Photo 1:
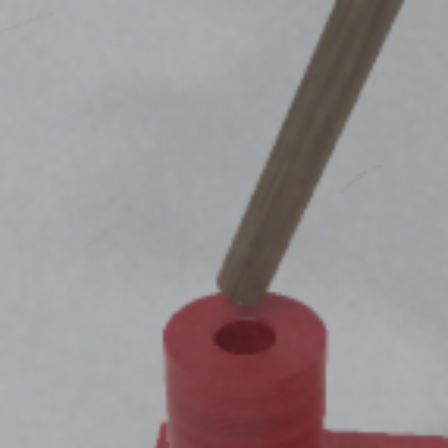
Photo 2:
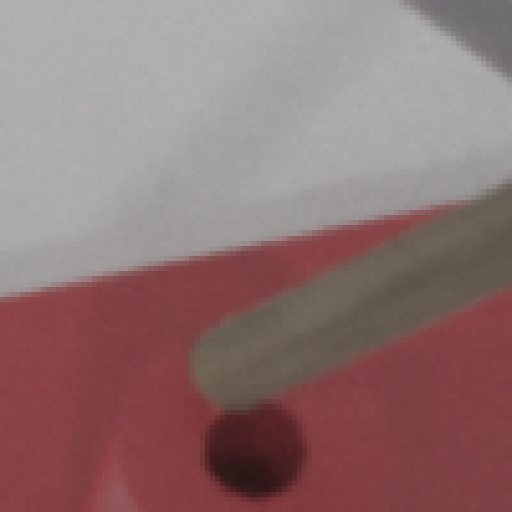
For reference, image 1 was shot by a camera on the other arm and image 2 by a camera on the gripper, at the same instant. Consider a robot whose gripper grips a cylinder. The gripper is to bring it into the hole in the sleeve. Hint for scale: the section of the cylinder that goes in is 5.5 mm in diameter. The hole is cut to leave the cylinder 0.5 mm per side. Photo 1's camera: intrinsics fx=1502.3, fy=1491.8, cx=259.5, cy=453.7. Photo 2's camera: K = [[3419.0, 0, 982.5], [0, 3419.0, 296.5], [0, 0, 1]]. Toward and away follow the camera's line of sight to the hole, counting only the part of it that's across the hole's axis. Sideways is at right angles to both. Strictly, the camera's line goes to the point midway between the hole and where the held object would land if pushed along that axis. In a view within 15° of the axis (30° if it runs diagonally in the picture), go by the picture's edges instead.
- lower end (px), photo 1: [238, 291]
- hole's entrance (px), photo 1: [245, 335]
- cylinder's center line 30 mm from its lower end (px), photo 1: [339, 66]
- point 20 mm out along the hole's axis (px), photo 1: [242, 164]
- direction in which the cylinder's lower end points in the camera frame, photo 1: [-0.32, 0.61, 0.73]
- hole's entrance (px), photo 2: [256, 447]
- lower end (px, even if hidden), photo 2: [223, 371]
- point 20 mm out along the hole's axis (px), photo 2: [312, 342]
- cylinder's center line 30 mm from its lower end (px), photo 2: [494, 242]
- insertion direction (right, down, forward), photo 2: [-0.35, 0.34, 0.87]
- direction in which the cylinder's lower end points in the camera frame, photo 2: [-0.67, 0.26, 0.70]
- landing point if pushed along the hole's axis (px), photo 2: [218, 383]
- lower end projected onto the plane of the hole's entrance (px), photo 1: [238, 309]
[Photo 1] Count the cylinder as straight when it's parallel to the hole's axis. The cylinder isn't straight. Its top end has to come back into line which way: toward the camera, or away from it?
away
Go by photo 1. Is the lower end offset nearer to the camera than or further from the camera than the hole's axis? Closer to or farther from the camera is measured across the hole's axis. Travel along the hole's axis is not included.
further
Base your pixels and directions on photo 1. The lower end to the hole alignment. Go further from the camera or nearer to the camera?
nearer
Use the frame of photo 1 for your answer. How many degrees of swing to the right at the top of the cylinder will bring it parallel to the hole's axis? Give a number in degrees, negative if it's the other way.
-19
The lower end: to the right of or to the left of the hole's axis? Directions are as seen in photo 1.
left
